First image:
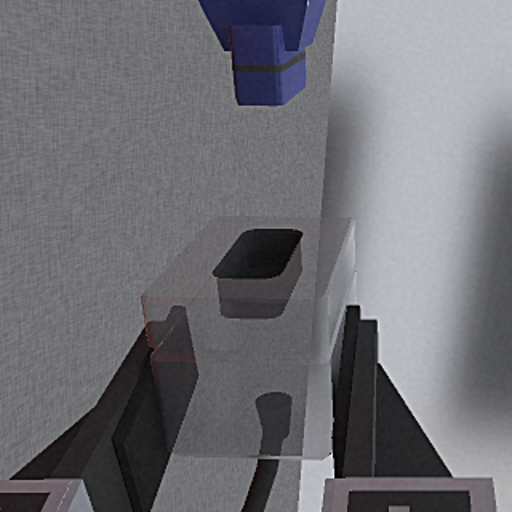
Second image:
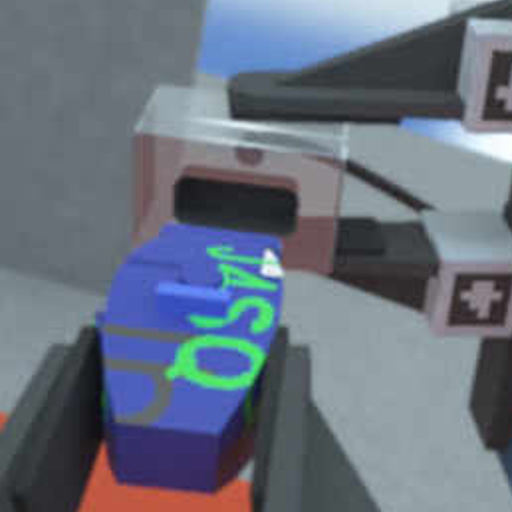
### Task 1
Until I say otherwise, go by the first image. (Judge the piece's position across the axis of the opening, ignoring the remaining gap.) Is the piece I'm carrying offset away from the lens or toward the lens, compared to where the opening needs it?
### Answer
It's offset toward the lens.
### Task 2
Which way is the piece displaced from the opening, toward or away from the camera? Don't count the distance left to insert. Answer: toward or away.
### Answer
toward
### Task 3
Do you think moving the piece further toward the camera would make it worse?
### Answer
Yes
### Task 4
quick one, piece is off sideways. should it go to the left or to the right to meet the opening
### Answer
to the left
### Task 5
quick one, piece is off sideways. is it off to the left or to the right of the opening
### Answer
to the right
